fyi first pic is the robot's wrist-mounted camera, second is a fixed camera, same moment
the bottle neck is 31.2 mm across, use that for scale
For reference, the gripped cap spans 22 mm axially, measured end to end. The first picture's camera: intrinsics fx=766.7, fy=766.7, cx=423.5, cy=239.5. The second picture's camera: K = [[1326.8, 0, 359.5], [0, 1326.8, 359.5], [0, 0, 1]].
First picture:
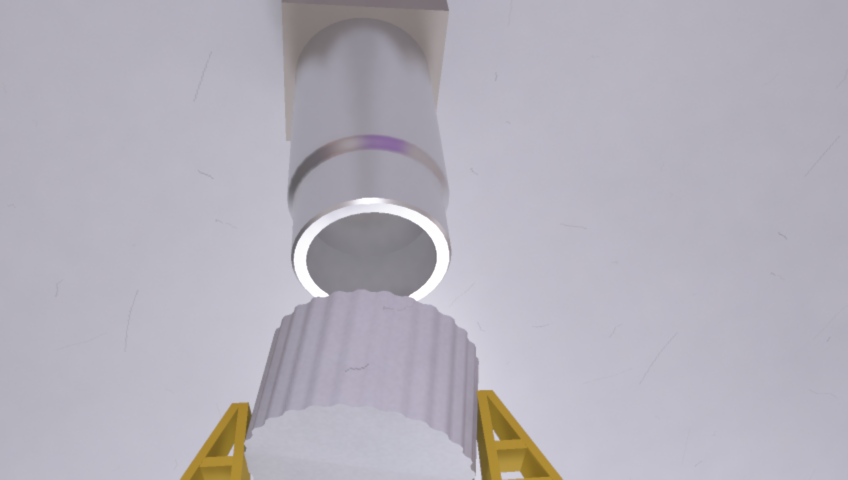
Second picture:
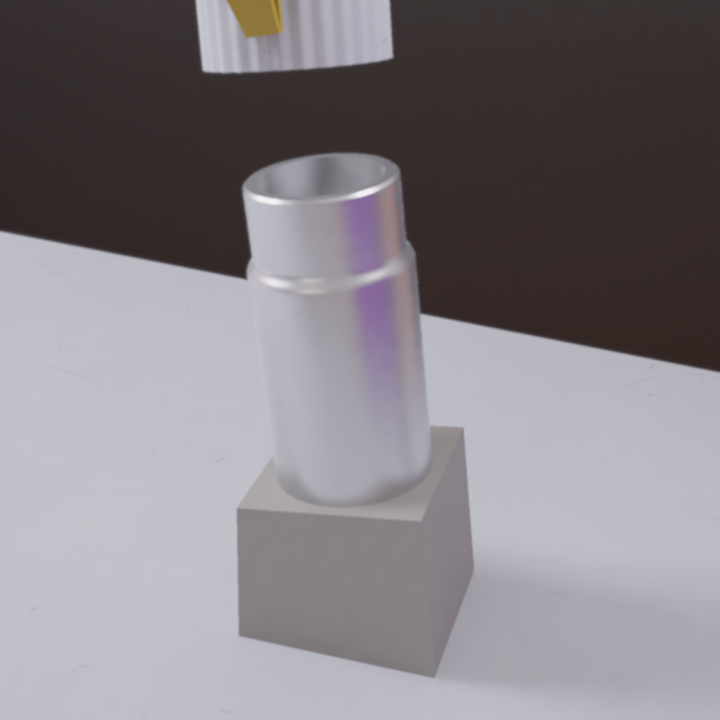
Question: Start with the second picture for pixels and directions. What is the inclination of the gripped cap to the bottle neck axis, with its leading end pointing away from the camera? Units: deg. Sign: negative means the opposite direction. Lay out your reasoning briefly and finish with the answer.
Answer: Leading end at (298, 63)
10 mm back along its center line: (293, 9)
If it were straight, that would be at (291, 10)
The difference has a component of 1.4 px further from the camera
At about 0.94 px/mm, that's 1.4 / 0.94 = 1.5 mm
Its rear end leans asin(1.5 / 10) = 9° that way, so its leading end points nearer to the camera
Answer: -9
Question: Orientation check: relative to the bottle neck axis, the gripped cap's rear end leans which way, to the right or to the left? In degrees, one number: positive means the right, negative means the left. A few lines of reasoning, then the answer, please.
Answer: Leading end at (298, 63)
10 mm back along its center line: (293, 9)
If it were straight, that would be at (291, 10)
The difference has a component of 2.2 px to the right
At about 5.31 px/mm, that's 2.2 / 5.31 = 0.4 mm
Its rear end leans asin(0.4 / 10) = 2° that way, so its leading end points to the left
Answer: 2
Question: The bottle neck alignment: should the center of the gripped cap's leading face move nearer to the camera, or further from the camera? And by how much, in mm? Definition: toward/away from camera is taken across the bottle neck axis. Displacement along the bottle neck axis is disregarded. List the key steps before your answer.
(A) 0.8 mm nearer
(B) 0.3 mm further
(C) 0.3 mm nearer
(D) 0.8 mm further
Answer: The second picture: leading end at (298, 63), bottle neck at (320, 175)
The first picture: leading end at (375, 359), bottle neck at (372, 261)
Let g be the gap along the axis, d the offset away from the second picture's camera, and s the offset to the right in the second picture
s ≈ -1.8 mm
In the second picture it looks 21.6 mm out along the axis: 0.96 g + 0.29 d = 21.6
In the first picture it looks -0.3 mm across the axis (right is positive): -0.96 d - 0.26 s = -0.3
Solving: g = 22.3 mm, d = 0.8 mm
Answer: A
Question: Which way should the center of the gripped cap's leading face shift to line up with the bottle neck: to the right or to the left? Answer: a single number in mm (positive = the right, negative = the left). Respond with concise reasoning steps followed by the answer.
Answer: Leading end at (298, 63), bottle neck at (320, 175)
Gap along the axis ≈ 22.4 mm
Pushed straight on, it lands at (311, 175)
Its miss has a component of 9.3 px to the left
Scale that way ≈ 5.06 px/mm
Offset = 9.3 / 5.06 = 1.8 mm
Answer: 1.8
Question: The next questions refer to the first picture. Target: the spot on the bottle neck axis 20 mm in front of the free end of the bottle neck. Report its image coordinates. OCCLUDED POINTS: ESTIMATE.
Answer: (376, 341)
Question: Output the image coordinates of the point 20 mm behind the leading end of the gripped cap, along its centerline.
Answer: (360, 462)
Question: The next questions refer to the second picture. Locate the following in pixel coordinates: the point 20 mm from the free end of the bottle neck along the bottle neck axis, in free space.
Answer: (309, 75)
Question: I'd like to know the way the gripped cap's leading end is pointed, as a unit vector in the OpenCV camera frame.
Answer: [0.07, 0.96, 0.28]
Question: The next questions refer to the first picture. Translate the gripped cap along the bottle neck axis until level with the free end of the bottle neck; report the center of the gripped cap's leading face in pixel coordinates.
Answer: (371, 268)
